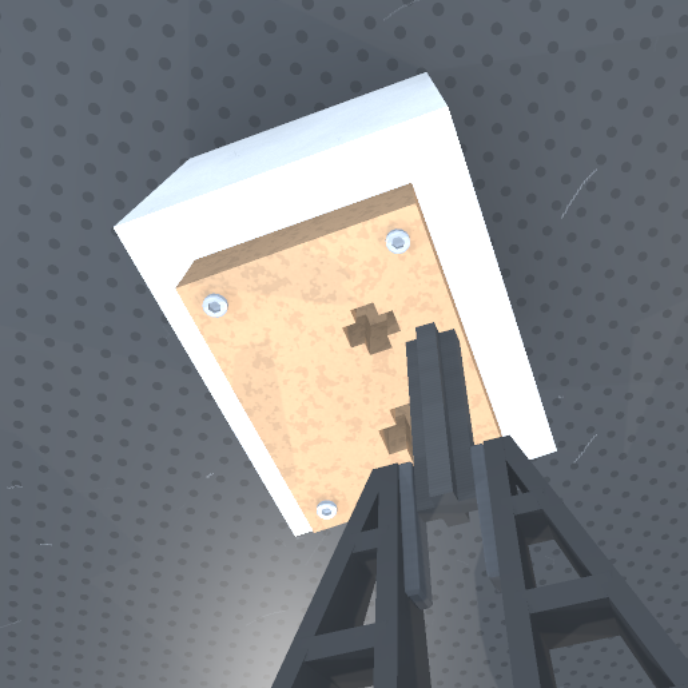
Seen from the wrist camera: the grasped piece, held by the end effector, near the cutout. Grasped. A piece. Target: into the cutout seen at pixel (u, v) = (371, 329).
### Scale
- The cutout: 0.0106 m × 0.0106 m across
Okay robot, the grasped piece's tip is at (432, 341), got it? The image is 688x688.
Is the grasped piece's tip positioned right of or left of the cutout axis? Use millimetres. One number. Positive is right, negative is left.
11.4
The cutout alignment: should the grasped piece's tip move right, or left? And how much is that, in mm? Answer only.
Left, 11.4 mm
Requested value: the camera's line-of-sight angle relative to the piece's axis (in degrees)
45.6 degrees
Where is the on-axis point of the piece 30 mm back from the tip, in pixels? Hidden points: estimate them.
(447, 480)
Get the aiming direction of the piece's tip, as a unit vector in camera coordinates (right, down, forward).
[-0.10, -0.73, 0.68]
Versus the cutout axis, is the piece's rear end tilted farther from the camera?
Yes
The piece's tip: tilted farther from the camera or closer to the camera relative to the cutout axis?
Closer
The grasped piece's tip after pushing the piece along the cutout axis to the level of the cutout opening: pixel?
(428, 314)
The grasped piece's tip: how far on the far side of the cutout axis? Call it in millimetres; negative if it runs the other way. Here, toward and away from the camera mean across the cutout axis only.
-2.4
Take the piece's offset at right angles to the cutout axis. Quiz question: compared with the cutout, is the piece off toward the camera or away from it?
Toward it
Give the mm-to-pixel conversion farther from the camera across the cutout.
4.6
